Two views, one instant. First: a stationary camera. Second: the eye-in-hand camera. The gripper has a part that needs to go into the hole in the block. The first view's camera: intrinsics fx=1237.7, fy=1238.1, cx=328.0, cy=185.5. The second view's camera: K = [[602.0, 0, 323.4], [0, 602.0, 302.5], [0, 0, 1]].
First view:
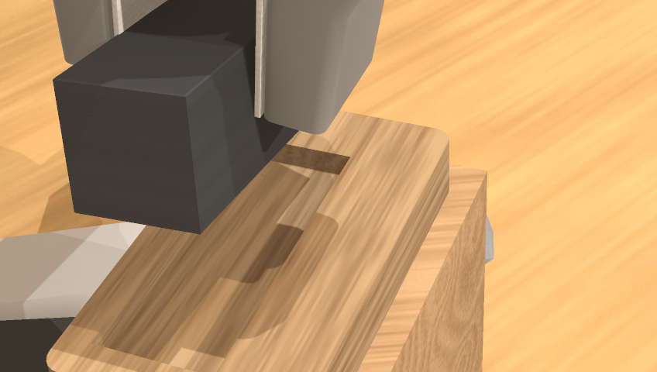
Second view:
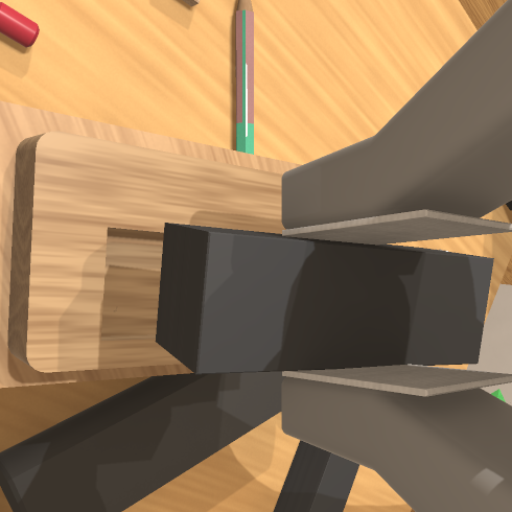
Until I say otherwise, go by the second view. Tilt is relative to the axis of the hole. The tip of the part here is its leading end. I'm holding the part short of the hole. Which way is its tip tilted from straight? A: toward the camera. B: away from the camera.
B
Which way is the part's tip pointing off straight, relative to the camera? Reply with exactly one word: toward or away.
away
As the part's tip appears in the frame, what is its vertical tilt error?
Tip tilted up
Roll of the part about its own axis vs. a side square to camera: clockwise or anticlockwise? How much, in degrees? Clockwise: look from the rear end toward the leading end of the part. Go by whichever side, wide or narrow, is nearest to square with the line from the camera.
13° anticlockwise
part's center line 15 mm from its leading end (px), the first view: [217, 53]
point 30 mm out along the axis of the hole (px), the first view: [210, 101]
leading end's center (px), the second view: [303, 289]
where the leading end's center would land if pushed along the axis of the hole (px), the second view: [236, 278]
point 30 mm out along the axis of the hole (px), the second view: [320, 304]
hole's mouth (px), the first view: [231, 242]
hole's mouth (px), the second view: [232, 288]
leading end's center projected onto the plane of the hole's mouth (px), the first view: [240, 249]
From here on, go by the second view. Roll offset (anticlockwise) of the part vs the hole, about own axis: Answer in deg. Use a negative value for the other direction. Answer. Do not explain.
1
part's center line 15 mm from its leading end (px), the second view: [345, 302]
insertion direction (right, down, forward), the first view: [0.06, 0.78, 0.63]
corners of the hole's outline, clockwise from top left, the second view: [107, 227], [332, 248], [324, 333], [101, 340]
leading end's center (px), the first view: [225, 139]
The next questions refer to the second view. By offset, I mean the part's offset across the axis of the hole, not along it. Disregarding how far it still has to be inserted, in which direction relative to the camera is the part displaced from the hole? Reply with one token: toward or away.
away
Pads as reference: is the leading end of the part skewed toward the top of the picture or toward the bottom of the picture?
up
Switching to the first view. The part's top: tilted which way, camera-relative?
Away from the camera.
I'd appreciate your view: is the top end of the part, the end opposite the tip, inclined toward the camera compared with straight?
No
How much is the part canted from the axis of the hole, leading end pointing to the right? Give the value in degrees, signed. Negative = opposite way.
-2
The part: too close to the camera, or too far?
Too close
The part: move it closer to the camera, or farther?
Farther
